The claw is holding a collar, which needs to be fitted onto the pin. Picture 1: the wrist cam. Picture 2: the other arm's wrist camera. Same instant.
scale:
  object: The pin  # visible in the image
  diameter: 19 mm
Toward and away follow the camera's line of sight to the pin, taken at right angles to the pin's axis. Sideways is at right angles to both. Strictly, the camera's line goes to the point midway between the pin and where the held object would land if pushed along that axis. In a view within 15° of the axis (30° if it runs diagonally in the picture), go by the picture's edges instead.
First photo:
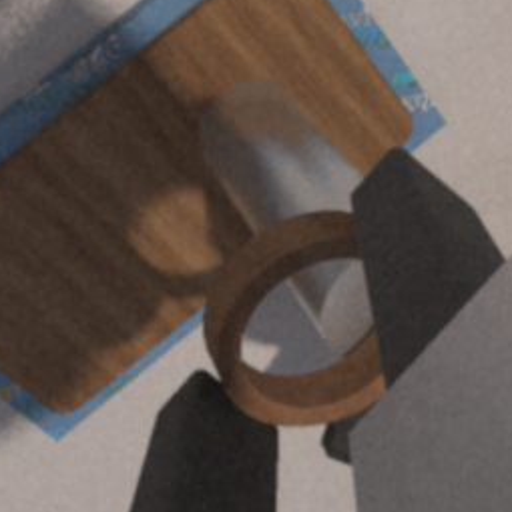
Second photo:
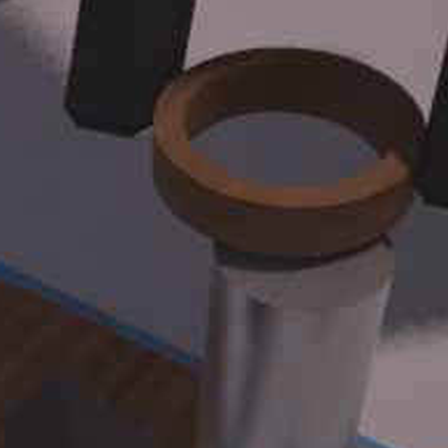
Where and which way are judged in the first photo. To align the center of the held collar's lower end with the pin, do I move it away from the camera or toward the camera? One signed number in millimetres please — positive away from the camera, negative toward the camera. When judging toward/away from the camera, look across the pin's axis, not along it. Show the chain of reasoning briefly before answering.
The first photo: leading end at [308, 305], pin at [384, 305]
The second photo: leading end at [282, 171], pin at [303, 249]
Let g be the gap along the axis, d the offset away from the first photo's camera, and s the offset to the right in the first photo
s ≈ -8.4 mm
In the first photo it looks -6.1 mm out along the axis: 0.69 g + 0.73 d + 0.03 s = -6.1
In the second photo it looks 8.3 mm out along the axis: 0.74 g - 0.61 d - 0.3 s = 8.3
Solving: g = 0.7 mm, d = -8.7 mm
Final answer: 8.7
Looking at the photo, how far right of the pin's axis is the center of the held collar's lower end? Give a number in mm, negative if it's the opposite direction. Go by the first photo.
-8.4
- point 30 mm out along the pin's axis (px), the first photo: [492, 446]
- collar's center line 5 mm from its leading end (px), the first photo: [321, 326]
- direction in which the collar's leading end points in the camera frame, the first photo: [-0.35, -0.43, 0.83]
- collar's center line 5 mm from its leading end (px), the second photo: [286, 136]
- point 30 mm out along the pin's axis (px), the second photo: [340, 11]
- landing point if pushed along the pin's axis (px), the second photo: [281, 176]
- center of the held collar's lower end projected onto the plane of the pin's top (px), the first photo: [306, 302]
